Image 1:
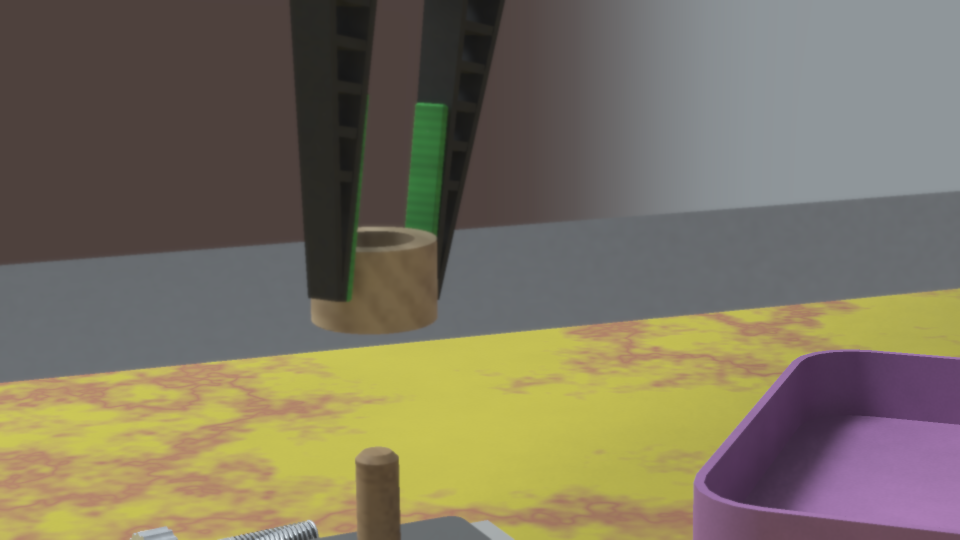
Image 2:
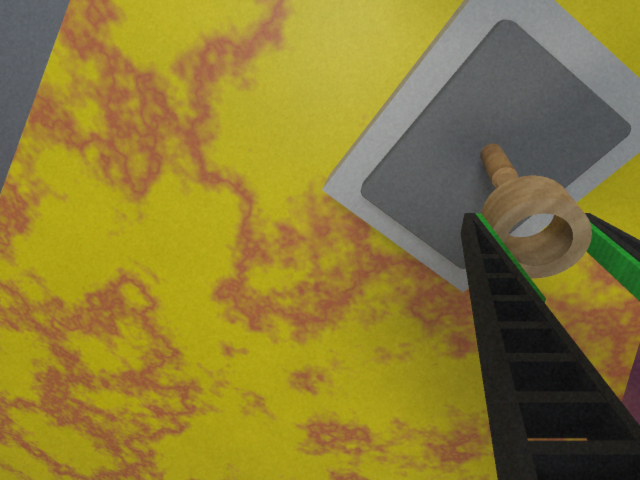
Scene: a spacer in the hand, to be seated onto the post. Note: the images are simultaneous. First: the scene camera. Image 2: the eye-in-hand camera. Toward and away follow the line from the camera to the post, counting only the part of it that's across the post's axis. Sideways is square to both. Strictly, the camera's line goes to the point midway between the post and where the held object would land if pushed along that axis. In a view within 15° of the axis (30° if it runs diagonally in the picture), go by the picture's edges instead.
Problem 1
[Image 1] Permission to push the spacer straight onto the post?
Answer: Yes. It's lined up and straight, so push it straight on.
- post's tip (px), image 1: (376, 451)
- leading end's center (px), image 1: (374, 319)
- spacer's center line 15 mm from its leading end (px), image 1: (373, 242)
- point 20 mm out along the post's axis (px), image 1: (374, 351)
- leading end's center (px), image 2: (524, 213)
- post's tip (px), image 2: (505, 180)
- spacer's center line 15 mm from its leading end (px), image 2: (538, 239)
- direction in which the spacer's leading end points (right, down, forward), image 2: [0.19, -0.50, 0.84]
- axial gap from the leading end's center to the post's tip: 26 mm
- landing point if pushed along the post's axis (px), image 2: (506, 180)
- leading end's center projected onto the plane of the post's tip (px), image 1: (378, 450)
